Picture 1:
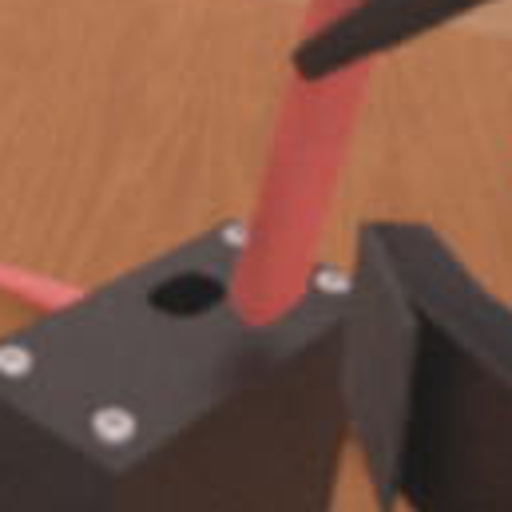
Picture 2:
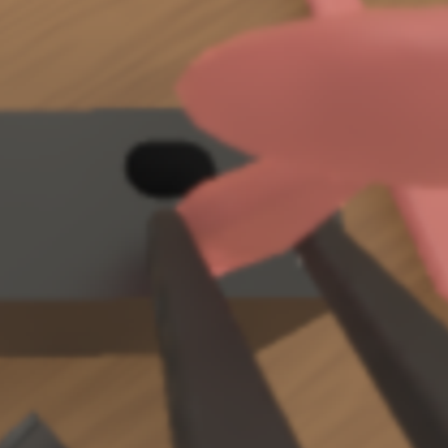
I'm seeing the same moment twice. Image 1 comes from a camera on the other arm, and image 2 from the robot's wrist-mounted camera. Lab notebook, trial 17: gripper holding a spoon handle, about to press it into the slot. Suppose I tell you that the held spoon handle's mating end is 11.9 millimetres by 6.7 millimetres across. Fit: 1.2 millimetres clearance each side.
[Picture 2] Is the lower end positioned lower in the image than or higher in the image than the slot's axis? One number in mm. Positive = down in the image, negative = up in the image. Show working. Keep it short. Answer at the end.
Lower end at [190, 247], slot at [170, 169]
Gap along the axis ≈ 3.0 mm
Pushed straight in, it lands at [185, 252]
Its miss has a component of 83.6 px down in the image
Scale that way ≈ 6.75 px/mm
Offset = 83.6 / 6.75 = 12.4 mm
Final answer: 12.4

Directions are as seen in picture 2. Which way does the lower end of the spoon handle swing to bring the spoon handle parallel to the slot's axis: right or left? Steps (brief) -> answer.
Lower end at [190, 247]
50 mm back along its center line: [242, 217]
If it were straight, that would be at [294, 145]
The difference has a component of 61.4 px left
At about 9.06 px/mm, that's 61.4 / 9.06 = 6.8 mm
Its top leans asin(6.8 / 50) = 8° that way, so its lower end points right
Final answer: left

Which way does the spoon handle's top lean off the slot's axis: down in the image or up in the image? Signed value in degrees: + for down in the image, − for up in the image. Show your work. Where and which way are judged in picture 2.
Lower end at [190, 247]
50 mm back along its center line: [242, 217]
If it were straight, that would be at [294, 145]
The difference has a component of 70.0 px down in the image
At about 9.15 px/mm, that's 70.0 / 9.15 = 7.7 mm
Its top leans asin(7.7 / 50) = 9° that way, so its lower end points up in the image
Final answer: 9

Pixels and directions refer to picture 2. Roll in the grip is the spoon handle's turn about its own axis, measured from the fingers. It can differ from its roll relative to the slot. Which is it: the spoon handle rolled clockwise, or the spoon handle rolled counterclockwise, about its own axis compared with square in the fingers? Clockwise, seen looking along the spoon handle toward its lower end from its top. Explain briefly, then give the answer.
Across its lower end, its midline runs from [189, 262] to [191, 233]
Square in the fingers, that would run from [192, 262] to [188, 233]
So it's rolled about 11° clockwise
Final answer: clockwise
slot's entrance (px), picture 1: [187, 294]
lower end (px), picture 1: [261, 311]
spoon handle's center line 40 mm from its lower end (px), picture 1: [327, 81]
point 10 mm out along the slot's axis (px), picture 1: [197, 235]
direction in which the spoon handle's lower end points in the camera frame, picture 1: [-0.16, 0.83, 0.53]
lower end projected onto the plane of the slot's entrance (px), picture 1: [257, 329]
